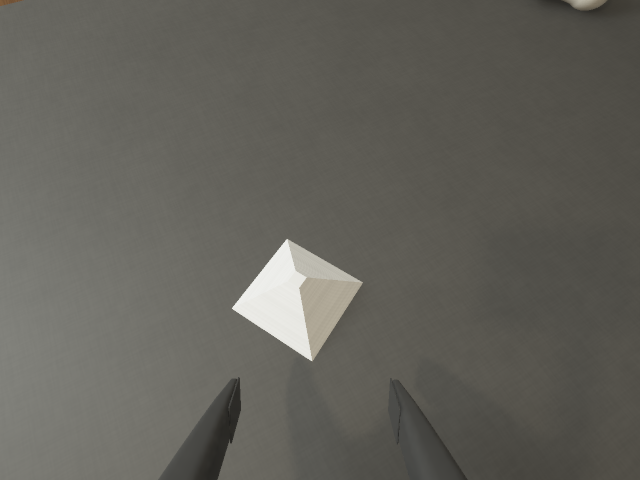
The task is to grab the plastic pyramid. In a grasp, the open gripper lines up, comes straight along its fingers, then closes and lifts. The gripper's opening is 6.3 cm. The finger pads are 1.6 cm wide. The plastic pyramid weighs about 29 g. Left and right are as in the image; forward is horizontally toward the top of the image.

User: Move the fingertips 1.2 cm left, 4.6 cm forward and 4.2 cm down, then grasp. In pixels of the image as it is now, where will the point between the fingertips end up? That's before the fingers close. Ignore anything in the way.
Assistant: [293, 321]

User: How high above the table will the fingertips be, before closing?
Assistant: 1.3 cm

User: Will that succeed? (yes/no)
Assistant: no
